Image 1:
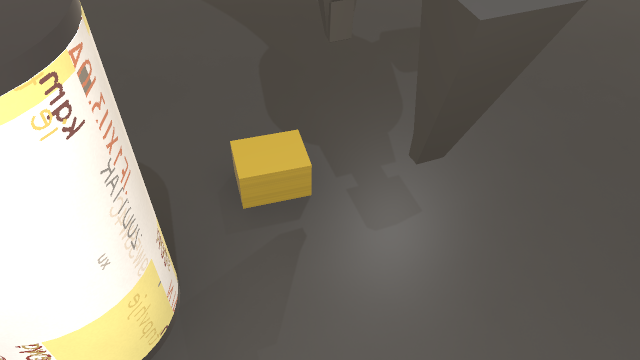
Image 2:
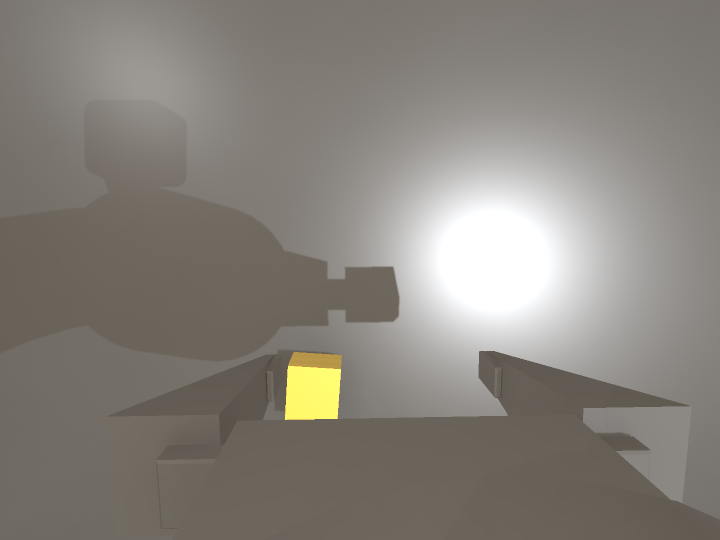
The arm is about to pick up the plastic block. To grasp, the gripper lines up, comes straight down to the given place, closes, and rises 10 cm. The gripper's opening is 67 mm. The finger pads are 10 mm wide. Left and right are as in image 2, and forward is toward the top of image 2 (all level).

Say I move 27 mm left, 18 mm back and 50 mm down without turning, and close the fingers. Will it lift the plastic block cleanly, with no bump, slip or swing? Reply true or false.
true

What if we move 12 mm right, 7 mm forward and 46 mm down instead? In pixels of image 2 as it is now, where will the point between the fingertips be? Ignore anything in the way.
(400, 314)

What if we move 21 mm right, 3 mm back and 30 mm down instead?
(426, 345)

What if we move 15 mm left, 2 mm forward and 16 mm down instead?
(338, 345)

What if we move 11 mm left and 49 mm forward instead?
(348, 221)
